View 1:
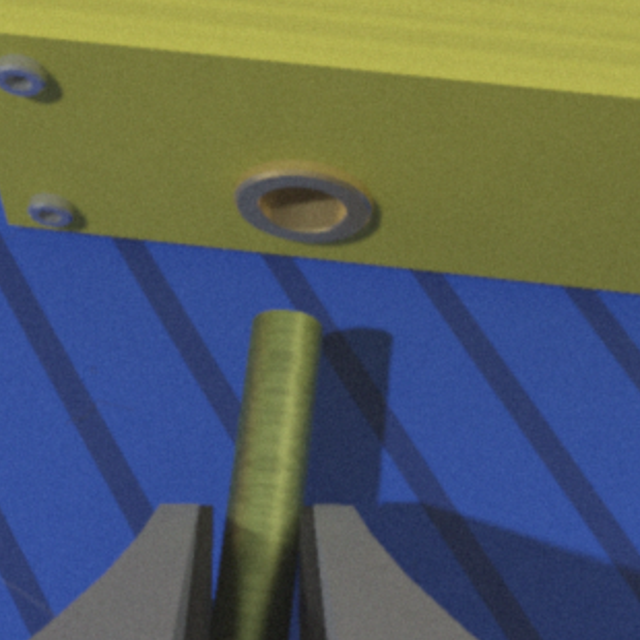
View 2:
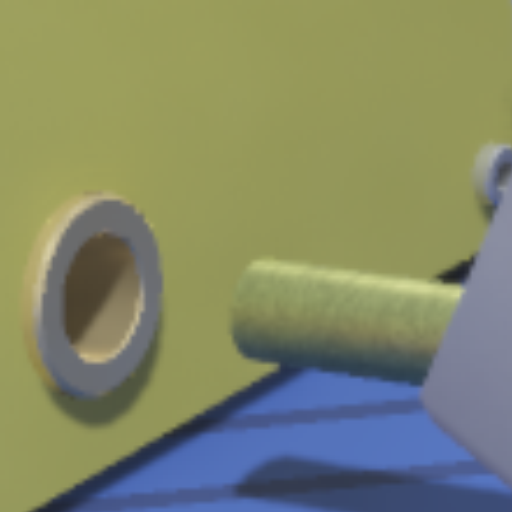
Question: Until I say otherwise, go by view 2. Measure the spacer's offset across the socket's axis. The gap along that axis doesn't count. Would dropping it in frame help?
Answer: Yes
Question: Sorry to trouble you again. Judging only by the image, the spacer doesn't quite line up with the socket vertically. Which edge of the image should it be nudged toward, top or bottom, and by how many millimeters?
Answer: Bottom, 0.7 mm
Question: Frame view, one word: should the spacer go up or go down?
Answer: down
